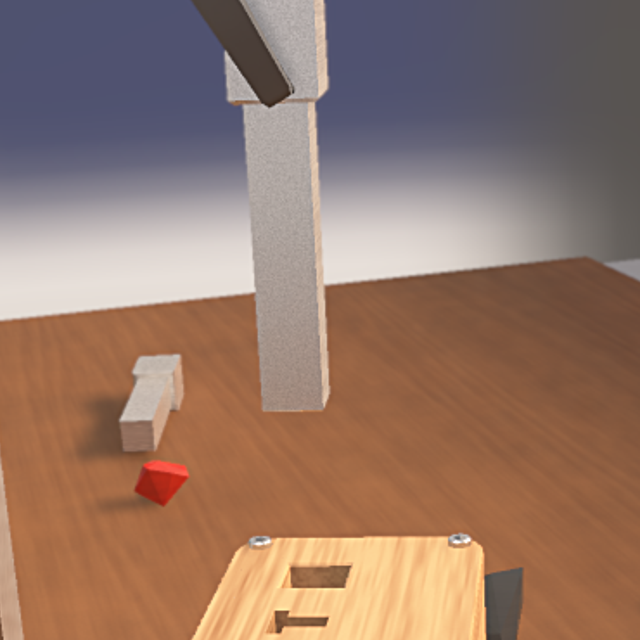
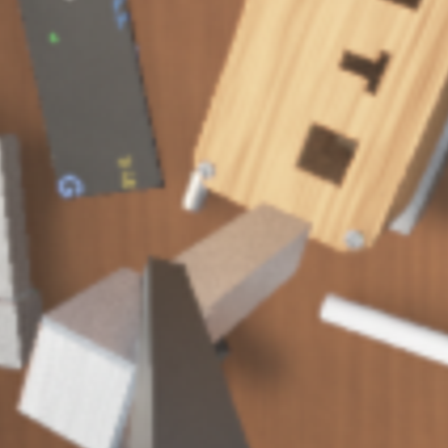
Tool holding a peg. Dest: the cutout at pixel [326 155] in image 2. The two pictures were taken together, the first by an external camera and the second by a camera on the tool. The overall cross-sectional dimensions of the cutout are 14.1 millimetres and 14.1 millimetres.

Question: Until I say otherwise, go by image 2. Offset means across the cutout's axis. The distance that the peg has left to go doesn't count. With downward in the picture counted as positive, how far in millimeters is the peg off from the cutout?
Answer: +14 mm
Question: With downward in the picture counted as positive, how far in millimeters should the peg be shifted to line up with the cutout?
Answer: -14 mm
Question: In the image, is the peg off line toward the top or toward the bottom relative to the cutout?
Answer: Toward the bottom
